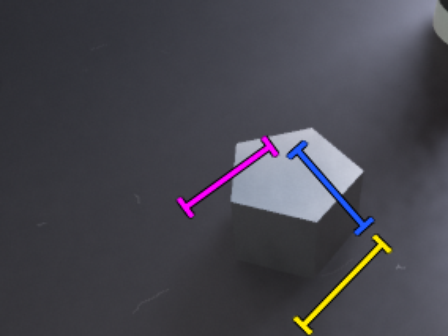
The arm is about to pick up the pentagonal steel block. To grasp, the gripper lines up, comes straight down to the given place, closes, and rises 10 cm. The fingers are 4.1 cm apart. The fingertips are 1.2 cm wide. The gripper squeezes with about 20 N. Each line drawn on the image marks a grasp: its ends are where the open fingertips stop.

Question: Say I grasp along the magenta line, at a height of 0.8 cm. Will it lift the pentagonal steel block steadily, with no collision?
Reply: No.
